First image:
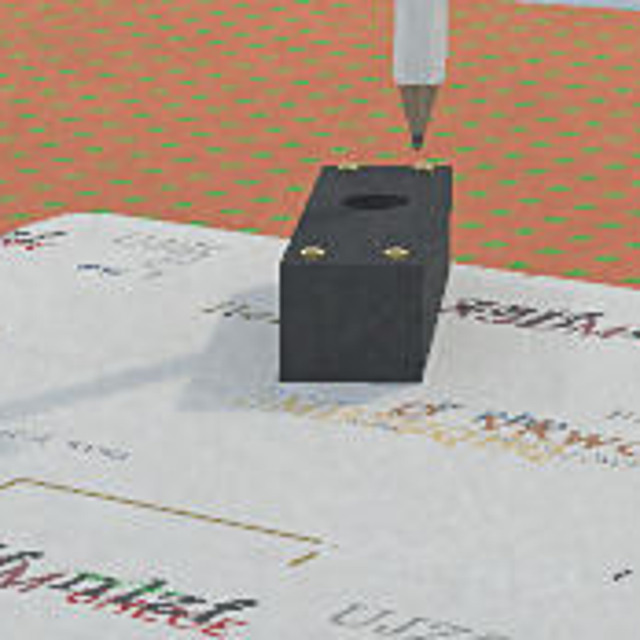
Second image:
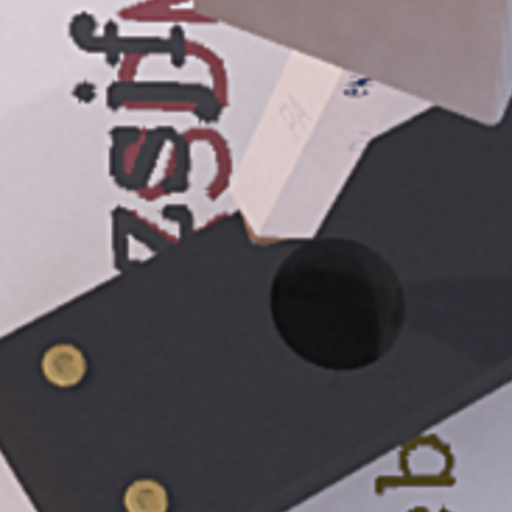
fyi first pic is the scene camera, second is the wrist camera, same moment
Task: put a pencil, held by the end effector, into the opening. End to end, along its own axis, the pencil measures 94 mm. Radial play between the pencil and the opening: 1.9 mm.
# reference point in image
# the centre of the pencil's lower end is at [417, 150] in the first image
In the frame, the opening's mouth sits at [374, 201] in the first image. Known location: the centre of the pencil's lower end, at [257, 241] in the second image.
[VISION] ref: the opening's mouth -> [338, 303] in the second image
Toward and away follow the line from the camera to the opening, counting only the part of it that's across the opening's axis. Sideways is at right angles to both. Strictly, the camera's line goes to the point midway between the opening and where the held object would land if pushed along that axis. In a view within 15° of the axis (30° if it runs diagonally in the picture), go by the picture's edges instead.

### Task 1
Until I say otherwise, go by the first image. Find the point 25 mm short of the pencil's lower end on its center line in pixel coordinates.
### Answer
[421, 20]

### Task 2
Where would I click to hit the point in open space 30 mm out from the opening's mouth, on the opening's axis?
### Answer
[376, 45]

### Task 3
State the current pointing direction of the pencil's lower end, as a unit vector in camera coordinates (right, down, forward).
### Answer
[0.04, 0.91, 0.42]

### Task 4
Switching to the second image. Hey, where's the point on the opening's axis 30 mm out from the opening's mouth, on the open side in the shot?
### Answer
[405, 203]

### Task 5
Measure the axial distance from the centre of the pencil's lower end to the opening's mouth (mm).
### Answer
8.6 mm

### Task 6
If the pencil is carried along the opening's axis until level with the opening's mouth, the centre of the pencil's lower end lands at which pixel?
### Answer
[242, 269]

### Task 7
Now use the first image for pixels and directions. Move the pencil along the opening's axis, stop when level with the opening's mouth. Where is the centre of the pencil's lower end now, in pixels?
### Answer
[416, 194]

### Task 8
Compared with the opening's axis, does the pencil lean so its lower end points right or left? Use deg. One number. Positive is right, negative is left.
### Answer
-1

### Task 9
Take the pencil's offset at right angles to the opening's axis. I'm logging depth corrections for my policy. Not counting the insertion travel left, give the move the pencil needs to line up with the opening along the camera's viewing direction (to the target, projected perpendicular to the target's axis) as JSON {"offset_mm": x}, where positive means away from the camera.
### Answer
{"offset_mm": -5.9}

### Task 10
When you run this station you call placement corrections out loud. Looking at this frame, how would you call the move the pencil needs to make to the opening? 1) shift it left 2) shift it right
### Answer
1

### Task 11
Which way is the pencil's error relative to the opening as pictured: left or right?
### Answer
Right
